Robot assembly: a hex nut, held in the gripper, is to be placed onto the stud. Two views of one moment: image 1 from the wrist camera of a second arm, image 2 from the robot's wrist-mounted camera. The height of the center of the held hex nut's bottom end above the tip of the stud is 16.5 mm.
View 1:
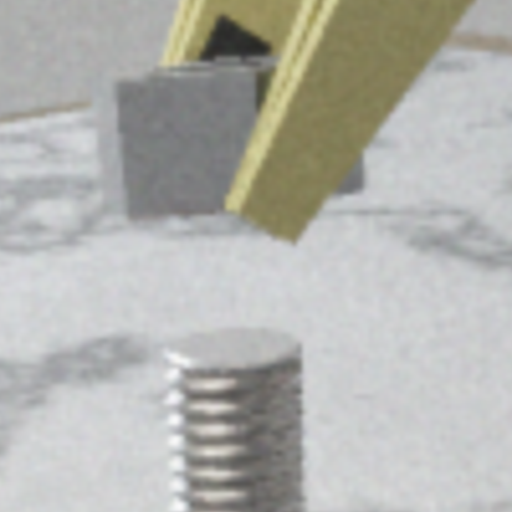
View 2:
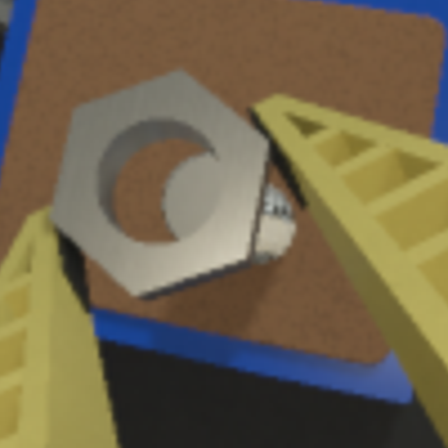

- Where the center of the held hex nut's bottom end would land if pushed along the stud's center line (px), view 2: (195, 207)
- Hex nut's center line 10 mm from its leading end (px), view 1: (224, 101)
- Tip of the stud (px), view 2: (210, 202)
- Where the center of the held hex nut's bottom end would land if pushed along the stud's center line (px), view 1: (237, 350)
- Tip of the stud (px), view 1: (233, 345)

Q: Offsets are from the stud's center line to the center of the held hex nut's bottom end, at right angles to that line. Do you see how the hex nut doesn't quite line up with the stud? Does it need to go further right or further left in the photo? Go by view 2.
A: It needs to go further right.

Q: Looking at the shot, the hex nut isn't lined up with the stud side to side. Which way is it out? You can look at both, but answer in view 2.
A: Left

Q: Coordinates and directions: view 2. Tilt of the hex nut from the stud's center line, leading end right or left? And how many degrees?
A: Left, 6 degrees

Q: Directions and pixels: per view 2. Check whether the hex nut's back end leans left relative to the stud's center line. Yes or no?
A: No

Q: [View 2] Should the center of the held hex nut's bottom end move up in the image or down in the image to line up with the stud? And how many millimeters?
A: Up, 0.6 mm
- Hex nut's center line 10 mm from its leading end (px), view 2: (162, 185)
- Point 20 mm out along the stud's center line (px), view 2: (183, 188)
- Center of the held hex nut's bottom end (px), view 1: (231, 199)
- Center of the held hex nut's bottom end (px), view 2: (171, 197)
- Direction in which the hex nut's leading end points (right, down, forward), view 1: [0.09, 0.93, 0.37]
